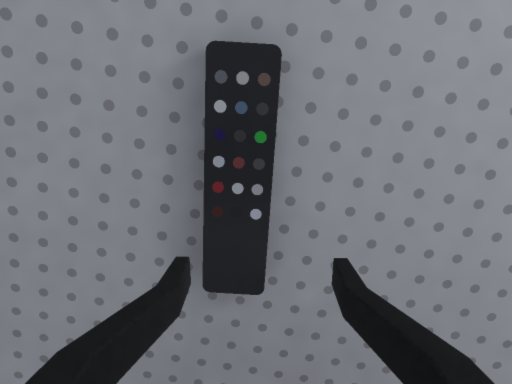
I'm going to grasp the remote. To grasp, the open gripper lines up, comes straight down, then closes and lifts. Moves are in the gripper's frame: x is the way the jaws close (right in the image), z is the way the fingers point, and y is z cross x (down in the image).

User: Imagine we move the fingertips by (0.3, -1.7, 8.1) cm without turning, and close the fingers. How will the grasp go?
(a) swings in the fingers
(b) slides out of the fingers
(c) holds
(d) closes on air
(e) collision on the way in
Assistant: e

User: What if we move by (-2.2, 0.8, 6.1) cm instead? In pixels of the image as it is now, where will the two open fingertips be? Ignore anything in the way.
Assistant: (173, 229) and (273, 230)

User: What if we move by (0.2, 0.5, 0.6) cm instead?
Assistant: (197, 274) and (333, 275)

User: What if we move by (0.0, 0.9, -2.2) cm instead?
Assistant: (179, 322) and (342, 324)

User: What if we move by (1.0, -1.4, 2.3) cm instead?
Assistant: (219, 219) and (345, 219)

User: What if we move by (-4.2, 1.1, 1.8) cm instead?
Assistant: (110, 270) and (234, 271)

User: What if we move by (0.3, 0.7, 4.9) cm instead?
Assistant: (213, 237) and (320, 237)

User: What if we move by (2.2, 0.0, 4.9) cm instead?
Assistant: (248, 224) and (355, 225)

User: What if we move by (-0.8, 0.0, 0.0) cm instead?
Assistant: (171, 270) and (313, 271)
